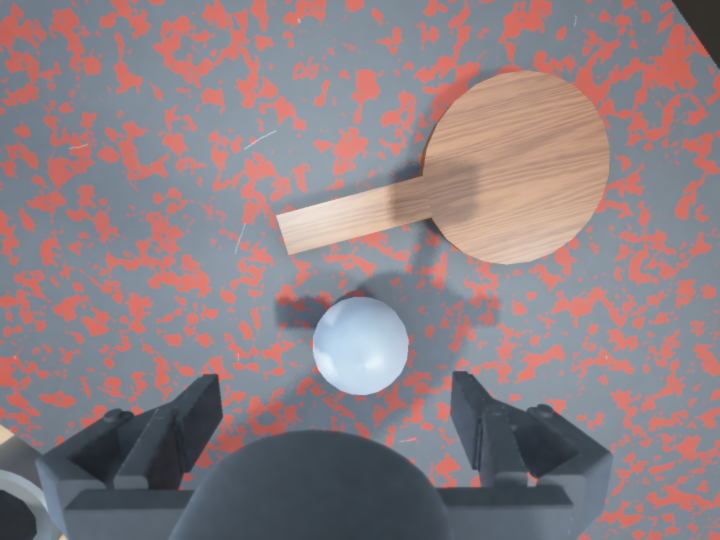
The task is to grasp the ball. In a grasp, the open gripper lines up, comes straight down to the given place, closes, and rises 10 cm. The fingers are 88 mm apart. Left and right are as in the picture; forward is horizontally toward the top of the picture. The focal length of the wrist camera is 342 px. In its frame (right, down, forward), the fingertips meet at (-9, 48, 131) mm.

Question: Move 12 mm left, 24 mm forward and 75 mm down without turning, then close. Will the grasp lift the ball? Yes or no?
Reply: No

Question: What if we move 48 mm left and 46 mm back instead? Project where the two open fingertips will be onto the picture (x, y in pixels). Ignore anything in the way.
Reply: (115, 494) and (328, 492)

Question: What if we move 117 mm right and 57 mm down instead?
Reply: (477, 335) and (638, 333)

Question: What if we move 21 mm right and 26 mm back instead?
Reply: (279, 453) and (499, 450)

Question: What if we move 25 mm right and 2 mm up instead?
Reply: (285, 399) and (519, 397)
